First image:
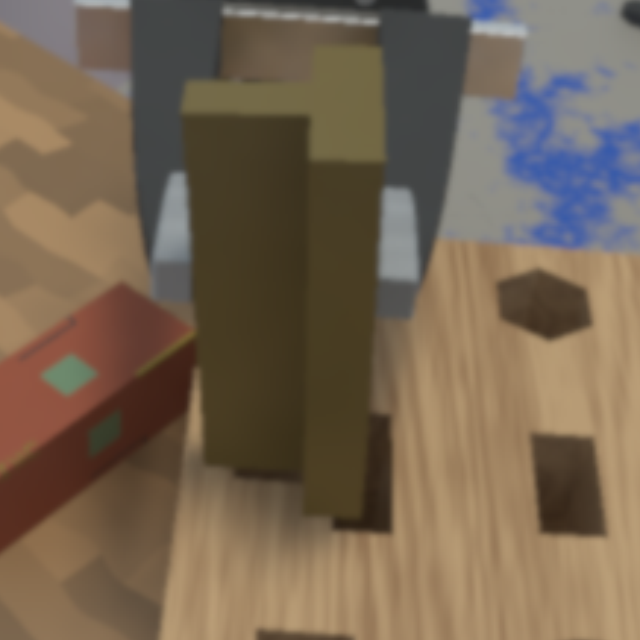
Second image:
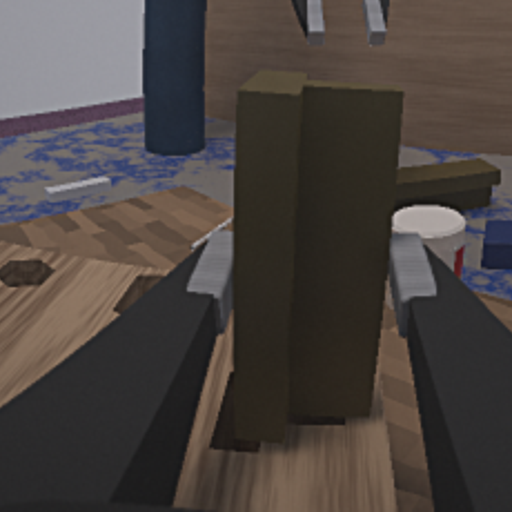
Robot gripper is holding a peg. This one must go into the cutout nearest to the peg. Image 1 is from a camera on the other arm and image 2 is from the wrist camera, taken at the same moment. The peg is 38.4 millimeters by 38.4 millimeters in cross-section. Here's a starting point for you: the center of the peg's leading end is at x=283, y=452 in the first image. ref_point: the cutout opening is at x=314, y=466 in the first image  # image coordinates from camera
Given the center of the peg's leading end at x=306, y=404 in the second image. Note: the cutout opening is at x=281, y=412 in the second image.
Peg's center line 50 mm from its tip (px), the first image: x=284, y=304
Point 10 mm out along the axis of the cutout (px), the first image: x=317, y=439
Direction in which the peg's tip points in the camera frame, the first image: [0.06, 0.73, 0.68]
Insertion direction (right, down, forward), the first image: [0.00, 0.74, 0.67]
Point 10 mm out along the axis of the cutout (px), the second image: x=280, y=390
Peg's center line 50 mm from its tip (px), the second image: x=314, y=275
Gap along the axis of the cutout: 4.2 mm
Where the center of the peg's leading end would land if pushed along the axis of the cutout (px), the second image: x=306, y=413
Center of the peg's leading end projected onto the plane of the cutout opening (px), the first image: x=282, y=463
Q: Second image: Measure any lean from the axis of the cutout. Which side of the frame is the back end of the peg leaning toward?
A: Right
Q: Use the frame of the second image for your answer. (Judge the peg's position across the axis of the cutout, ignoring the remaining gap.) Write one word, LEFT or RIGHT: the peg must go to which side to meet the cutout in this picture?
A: LEFT
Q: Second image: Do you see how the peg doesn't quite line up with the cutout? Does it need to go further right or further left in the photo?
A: It needs to go further left.
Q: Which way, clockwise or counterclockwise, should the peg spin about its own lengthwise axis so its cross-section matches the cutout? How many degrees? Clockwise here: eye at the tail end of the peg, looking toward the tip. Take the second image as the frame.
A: 0 degrees
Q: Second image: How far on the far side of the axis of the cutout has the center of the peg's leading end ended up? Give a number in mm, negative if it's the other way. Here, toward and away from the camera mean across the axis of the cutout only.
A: -0.8
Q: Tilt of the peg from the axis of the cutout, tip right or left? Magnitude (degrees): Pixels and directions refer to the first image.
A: Right, 3 degrees
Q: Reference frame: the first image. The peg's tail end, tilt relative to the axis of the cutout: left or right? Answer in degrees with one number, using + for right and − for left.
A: -3
